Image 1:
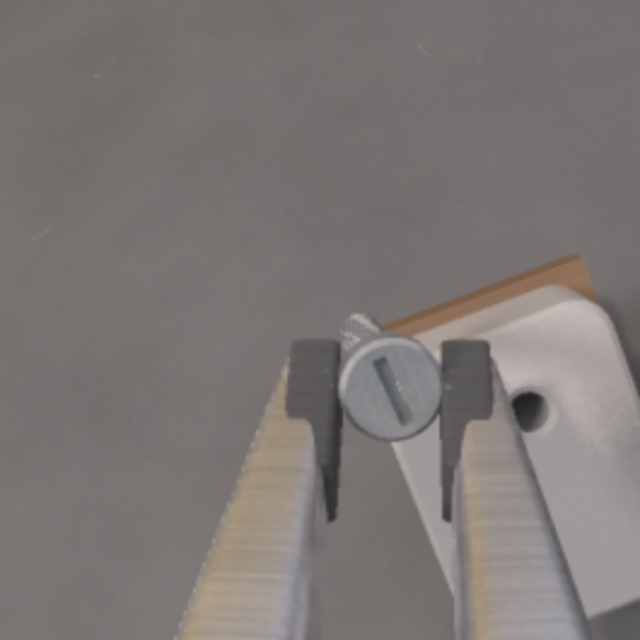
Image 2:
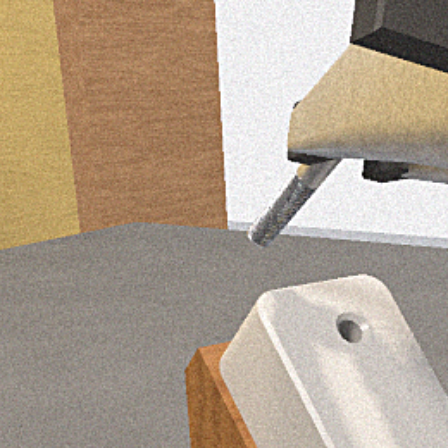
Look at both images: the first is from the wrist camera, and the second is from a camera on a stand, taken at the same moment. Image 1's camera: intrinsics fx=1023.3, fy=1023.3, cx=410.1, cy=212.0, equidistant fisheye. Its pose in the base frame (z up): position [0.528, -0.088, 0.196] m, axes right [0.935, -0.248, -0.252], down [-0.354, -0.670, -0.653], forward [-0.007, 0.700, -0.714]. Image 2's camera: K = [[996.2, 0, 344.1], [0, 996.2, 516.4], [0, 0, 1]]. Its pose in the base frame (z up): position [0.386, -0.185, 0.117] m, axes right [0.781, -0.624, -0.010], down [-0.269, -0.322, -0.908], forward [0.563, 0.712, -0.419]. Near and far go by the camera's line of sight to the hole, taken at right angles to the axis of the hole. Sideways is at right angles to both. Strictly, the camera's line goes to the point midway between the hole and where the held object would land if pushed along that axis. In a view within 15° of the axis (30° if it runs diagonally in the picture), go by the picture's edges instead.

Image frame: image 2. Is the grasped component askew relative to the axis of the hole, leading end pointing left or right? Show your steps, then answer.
Leading end at [258, 237]
20 mm back along its center line: [305, 180]
If it were straight, that would be at [294, 176]
The difference has a component of 11.6 px right
At about 4.92 px/mm, that's 11.6 / 4.92 = 2.4 mm
Its tail end leans asin(2.4 / 20) = 7° that way, so its leading end points left
Answer: left

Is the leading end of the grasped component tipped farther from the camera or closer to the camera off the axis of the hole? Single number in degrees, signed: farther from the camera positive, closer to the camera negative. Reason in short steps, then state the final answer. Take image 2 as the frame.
Leading end at [258, 237]
20 mm back along its center line: [305, 180]
If it were straight, that would be at [294, 176]
The difference has a component of 4.1 px farther from the camera
At about 3.2 px/mm, that's 4.1 / 3.2 = 1.3 mm
Its tail end leans asin(1.3 / 20) = 4° that way, so its leading end points closer to the camera
Answer: -4
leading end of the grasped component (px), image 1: [360, 332]
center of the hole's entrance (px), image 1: [529, 413]
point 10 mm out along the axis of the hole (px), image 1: [537, 428]
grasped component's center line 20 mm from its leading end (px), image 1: [373, 356]
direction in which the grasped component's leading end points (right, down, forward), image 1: [-0.13, -0.03, 0.99]
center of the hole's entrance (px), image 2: [353, 328]
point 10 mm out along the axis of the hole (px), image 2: [372, 304]
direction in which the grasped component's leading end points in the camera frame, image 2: [-0.55, 0.38, 0.74]
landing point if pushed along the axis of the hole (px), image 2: [244, 261]
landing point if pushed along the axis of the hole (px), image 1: [362, 324]
